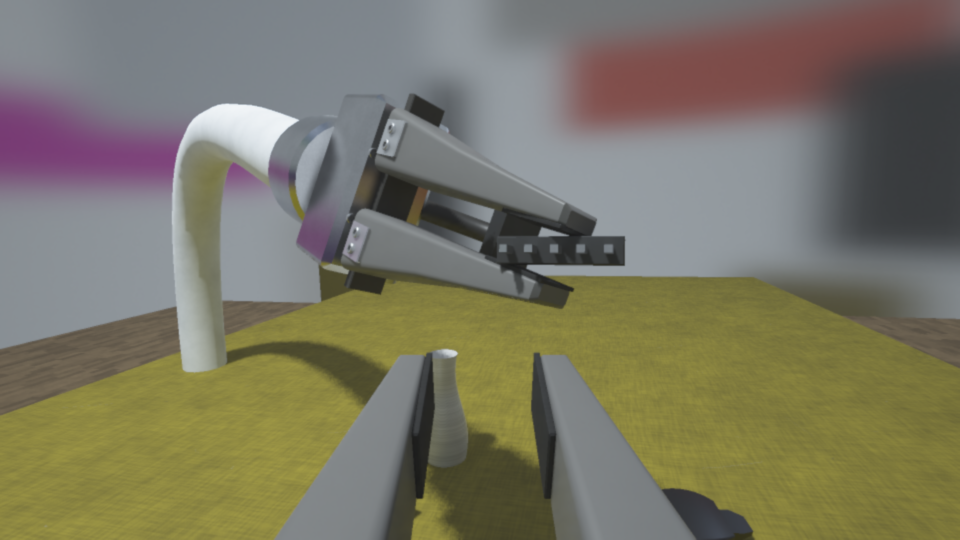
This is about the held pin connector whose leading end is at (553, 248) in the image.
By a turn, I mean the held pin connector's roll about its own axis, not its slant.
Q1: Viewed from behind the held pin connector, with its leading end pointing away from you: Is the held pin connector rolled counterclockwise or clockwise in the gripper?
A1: Clockwise

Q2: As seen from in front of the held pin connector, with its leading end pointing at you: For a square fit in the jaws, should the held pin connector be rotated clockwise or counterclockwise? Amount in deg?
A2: Clockwise, 20°

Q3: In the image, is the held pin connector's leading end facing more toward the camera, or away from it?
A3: Toward
